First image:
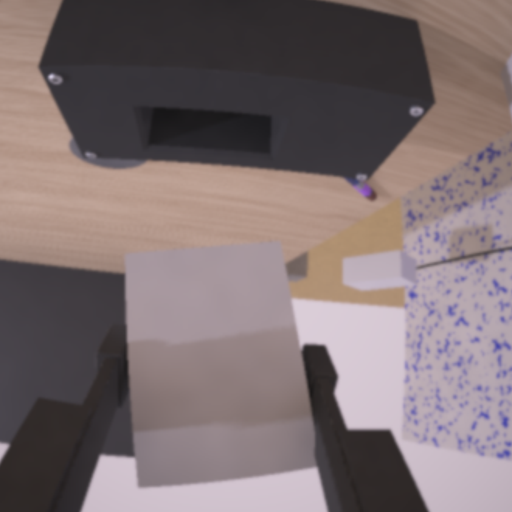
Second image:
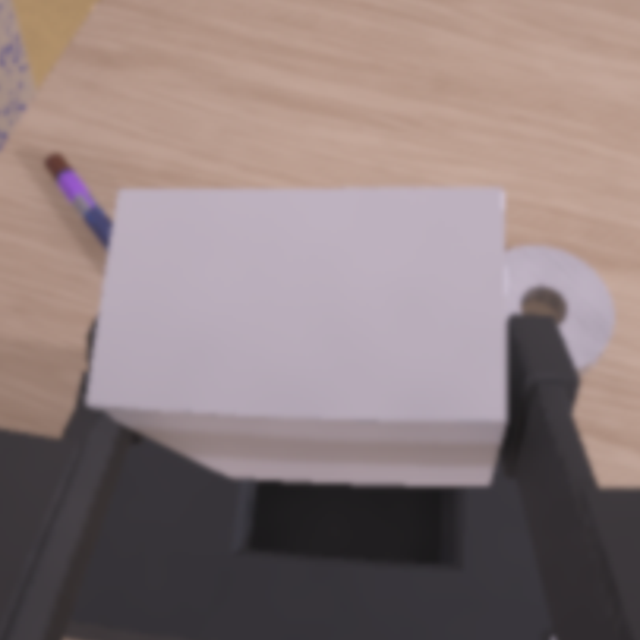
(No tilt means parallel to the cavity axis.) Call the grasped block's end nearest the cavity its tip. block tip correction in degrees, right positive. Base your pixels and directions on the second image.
-7.8
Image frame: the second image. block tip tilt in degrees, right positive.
7.8
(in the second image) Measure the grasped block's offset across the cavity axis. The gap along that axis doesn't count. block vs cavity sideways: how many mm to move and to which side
1.6 mm, right
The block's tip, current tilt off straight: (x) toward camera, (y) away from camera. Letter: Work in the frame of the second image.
y
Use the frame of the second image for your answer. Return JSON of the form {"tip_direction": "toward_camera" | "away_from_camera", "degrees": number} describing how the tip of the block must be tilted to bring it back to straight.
{"tip_direction": "toward_camera", "degrees": 14.2}
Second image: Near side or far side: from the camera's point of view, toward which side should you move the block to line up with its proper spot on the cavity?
Near side
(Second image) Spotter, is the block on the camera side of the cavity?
No
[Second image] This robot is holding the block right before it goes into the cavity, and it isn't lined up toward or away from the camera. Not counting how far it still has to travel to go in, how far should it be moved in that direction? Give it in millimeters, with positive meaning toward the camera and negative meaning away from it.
+1.5 mm
